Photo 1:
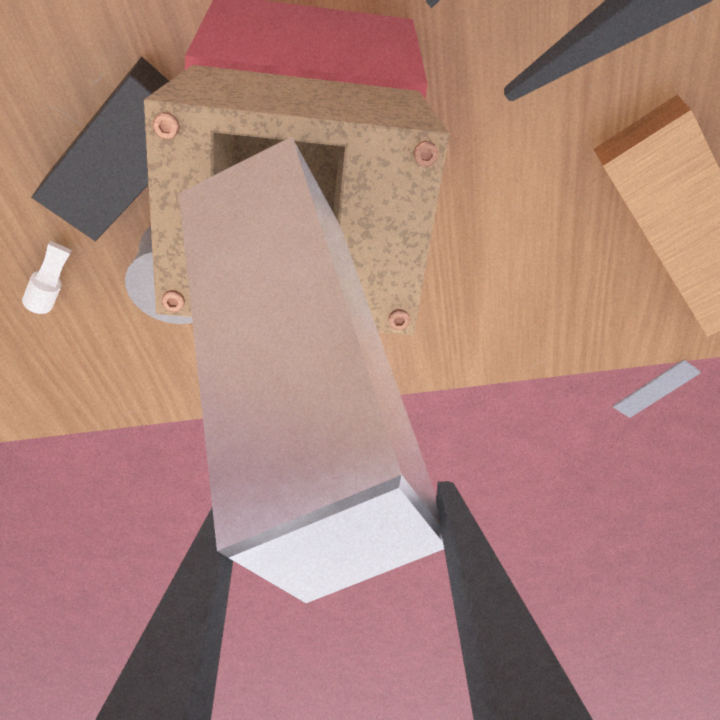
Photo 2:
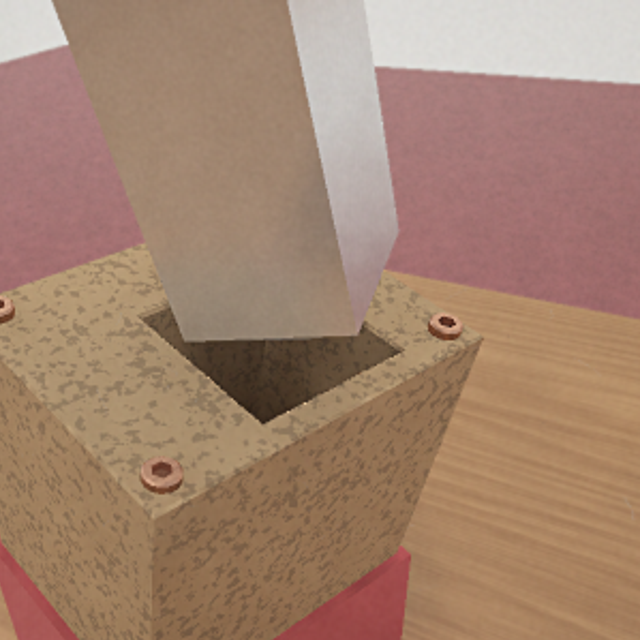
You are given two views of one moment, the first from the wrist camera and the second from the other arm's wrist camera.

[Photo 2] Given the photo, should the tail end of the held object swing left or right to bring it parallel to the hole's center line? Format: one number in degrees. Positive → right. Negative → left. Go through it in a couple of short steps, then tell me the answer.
Tip at (295, 291)
30 mm back along its center line: (249, 118)
If it were straight, that would be at (325, 117)
The difference has a component of 74.7 px left
At about 6.7 px/mm, that's 74.7 / 6.7 = 11.1 mm
Its tail end leans asin(11.1 / 30) = 22° that way, so its tip points right
Final answer: 22
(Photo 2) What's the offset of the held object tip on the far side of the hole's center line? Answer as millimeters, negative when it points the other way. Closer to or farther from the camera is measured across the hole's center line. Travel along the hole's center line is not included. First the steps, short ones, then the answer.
Photo 2: tip at (295, 291), hole at (271, 332)
Photo 1: tip at (263, 208), hole at (276, 204)
Let g be the gap along the axis, d the offset away from photo 2's camera, and s the offset to the right in photo 2
s ≈ 3.0 mm
In photo 2 it looks 7.6 mm out along the axis: 0.81 g + 0.59 d - 0.01 s = 7.6
In photo 1 it looks -3.0 mm across the axis (right is positive): -0.62 d - 0.78 s = -3.0
Solving: g = 8.6 mm, d = 1.1 mm
Final answer: 1.1
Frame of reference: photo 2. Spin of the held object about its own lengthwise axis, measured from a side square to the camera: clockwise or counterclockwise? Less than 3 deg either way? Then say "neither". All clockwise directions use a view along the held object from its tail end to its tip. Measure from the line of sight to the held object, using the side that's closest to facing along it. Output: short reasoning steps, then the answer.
Across its tip, its midline runs from (222, 295) to (373, 286)
Square to the camera, that would run from (218, 314) to (374, 267)
So it's rolled about 25° clockwise
Final answer: Clockwise
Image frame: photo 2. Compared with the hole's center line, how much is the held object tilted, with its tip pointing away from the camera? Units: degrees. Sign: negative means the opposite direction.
-1
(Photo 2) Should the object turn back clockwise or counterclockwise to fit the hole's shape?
clockwise
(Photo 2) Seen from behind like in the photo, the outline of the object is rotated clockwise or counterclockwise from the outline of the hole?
counterclockwise
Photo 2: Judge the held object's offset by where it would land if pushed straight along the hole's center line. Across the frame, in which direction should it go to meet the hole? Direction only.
left
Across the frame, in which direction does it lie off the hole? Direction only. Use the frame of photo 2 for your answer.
right
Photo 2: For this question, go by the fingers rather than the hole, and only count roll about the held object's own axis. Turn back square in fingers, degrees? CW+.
+22°
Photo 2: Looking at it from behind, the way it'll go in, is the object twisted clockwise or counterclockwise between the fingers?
counterclockwise
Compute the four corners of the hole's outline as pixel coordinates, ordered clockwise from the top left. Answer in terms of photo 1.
(212, 132), (345, 147), (333, 267), (213, 257)
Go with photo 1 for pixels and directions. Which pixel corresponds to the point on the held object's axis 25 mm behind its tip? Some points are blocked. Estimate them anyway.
(279, 272)
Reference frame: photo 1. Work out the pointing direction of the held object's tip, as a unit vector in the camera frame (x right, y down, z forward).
[-0.24, -0.74, 0.62]
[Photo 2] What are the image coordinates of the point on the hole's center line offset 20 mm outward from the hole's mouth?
(286, 233)
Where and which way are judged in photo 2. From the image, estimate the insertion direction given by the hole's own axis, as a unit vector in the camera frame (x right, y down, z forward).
[-0.09, 0.65, 0.76]
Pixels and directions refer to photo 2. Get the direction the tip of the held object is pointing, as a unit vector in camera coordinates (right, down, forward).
[0.28, 0.68, 0.68]
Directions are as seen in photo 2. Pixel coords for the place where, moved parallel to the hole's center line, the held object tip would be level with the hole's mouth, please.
(288, 331)
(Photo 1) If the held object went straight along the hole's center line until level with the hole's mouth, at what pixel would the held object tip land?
(266, 197)
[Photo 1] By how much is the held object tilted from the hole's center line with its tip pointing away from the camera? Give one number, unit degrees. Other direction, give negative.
-14
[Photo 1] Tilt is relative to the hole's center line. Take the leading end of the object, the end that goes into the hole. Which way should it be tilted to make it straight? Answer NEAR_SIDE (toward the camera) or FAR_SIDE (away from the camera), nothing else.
FAR_SIDE
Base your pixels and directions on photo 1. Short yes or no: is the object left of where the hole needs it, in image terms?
Yes
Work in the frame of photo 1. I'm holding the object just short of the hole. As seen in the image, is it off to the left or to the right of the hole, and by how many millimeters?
To the left, 3.1 mm
